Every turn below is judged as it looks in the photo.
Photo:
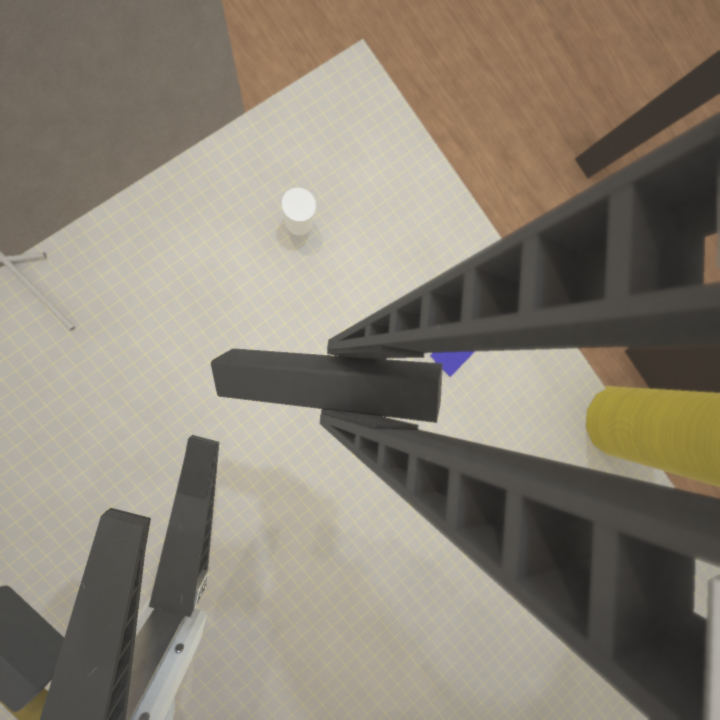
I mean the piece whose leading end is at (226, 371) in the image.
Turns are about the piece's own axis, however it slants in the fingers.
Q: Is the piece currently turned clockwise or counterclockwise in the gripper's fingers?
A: Counterclockwise
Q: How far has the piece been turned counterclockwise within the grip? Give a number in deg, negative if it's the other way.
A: 27
